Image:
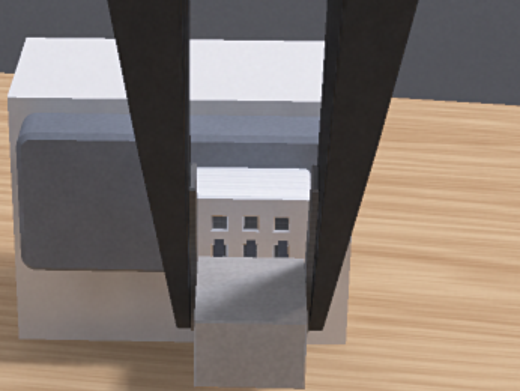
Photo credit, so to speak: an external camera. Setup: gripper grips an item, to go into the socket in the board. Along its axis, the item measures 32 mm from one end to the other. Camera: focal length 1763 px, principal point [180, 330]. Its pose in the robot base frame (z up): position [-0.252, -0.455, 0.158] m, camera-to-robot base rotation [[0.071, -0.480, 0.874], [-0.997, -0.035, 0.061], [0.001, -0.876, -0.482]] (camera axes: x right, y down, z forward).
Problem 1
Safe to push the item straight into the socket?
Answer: Yes. It's lined up and straight, so push it straight in.
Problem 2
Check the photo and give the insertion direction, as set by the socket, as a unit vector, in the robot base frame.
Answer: [1.00, 0.04, 0.00]
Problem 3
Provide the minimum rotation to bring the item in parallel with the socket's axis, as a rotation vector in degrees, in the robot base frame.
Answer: [0, 0, 0]
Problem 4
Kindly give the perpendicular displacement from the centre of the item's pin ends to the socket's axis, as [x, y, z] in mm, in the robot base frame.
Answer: [0.0, 0.0, 0.1]
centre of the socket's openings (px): [250, 237]
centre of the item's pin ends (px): [250, 258]
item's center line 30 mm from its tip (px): [250, 350]
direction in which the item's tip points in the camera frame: [0.04, -0.48, 0.88]
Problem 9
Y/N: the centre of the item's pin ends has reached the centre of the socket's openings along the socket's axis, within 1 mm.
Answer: no
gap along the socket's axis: 7 mm
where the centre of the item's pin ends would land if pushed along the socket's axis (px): [250, 238]
